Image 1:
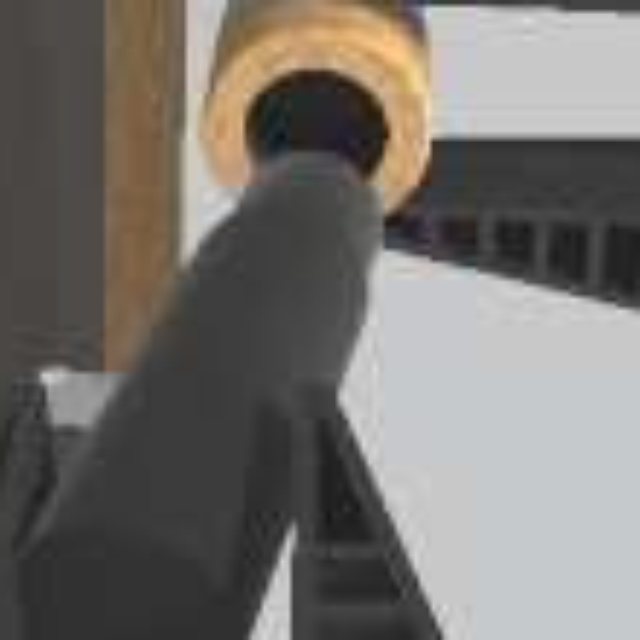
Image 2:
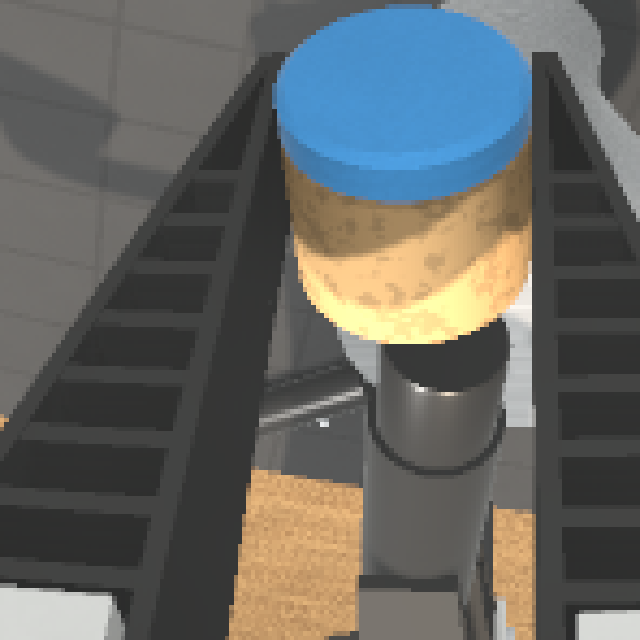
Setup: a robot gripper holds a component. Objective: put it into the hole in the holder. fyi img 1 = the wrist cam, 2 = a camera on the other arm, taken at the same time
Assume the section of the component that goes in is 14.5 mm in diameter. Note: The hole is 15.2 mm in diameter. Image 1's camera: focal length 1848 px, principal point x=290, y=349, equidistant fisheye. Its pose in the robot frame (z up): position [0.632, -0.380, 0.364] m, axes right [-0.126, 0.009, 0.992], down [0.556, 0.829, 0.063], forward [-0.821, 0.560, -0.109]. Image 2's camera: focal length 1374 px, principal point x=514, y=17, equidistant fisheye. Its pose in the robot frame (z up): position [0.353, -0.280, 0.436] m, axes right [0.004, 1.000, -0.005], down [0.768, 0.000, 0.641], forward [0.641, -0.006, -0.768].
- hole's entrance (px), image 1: x=315, y=134
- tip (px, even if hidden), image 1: x=312, y=216
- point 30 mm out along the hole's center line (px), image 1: x=304, y=288
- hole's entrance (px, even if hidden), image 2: x=415, y=259
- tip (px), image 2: x=446, y=338
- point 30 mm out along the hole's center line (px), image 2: x=428, y=435
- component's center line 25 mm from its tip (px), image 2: x=432, y=445
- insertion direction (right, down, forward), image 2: [0.00, -0.82, -0.58]
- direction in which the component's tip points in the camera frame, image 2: [0.11, -0.72, -0.69]
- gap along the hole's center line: 12 mm
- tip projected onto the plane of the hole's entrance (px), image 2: x=441, y=260
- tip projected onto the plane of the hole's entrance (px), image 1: x=317, y=158
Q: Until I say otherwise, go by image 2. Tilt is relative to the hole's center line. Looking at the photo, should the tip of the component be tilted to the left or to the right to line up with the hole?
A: To the left.
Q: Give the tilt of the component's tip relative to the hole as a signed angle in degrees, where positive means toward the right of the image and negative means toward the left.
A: +6°
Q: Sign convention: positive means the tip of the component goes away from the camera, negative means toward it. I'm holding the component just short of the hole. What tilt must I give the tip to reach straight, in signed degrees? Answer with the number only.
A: 9
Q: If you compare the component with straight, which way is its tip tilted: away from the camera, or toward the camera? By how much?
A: Toward the camera, 9 degrees
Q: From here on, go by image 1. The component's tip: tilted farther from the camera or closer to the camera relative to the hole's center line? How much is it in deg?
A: 6 deg farther
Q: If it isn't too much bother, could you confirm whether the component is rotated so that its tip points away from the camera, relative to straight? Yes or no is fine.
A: Yes
